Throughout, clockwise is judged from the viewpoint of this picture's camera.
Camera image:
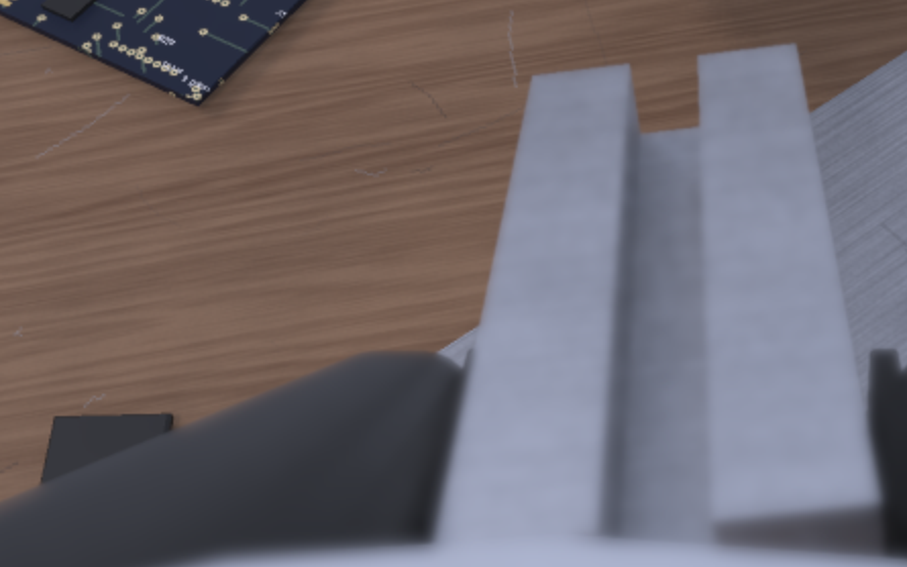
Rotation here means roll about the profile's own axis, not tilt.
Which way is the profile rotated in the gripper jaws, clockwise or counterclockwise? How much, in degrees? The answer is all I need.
7 degrees counterclockwise
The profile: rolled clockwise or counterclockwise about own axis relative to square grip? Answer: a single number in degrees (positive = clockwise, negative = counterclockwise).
-7
